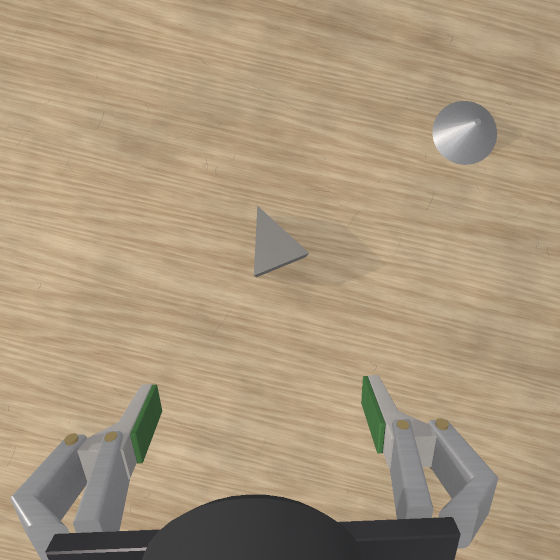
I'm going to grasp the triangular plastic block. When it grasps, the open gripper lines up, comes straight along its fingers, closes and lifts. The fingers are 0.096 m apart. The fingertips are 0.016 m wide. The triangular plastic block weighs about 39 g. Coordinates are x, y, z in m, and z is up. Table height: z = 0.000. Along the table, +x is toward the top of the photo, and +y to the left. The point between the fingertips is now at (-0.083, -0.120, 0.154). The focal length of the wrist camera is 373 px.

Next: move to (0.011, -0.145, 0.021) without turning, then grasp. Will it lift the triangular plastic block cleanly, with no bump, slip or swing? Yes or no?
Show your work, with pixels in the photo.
Open fingertips: (241, 239) and (355, 235)
Their height above the table: 0.021 m
Way in: clear.
The fingers overlap it by 0.019 m from their tips.
Width at the pads: 0.042 m
Once gripped, the pads press on it head-on.
Weight: about 39 g
Center of mass: (273, 247)
The pads can hold that.
Answer: Yes
